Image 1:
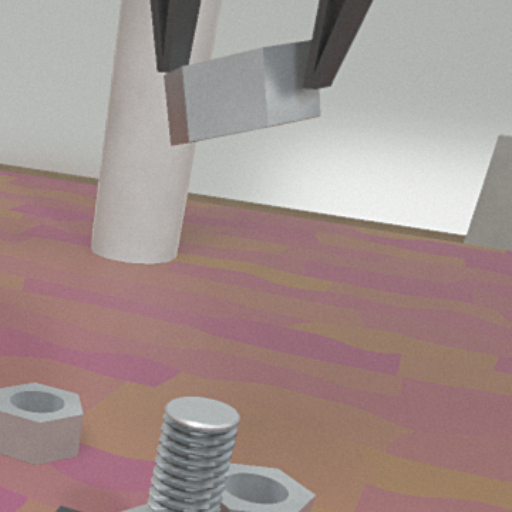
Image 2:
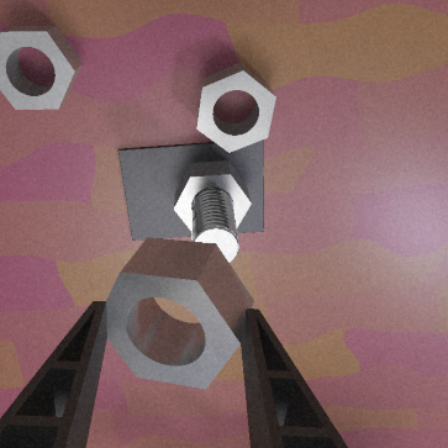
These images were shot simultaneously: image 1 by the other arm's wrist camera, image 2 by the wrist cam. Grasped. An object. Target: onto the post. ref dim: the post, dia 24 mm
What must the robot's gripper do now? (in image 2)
Tilt the object's back end 17.0° right and 2.3° farther from the camera, pivoting on its leading end. Shift the object 12.1 mm right and 32.6 mm farther from the camera. Then slide it straight on.
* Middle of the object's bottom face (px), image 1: (242, 131)
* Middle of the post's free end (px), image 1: (202, 410)
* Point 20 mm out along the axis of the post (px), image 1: (215, 349)
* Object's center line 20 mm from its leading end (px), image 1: (237, 59)
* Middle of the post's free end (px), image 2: (215, 248)
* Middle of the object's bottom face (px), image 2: (186, 292)
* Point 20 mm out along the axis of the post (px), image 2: (217, 271)
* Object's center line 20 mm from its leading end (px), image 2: (165, 331)
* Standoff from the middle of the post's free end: 76.5 mm
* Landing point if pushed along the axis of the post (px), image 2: (188, 189)
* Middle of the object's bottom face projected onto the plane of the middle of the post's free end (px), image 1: (196, 370)
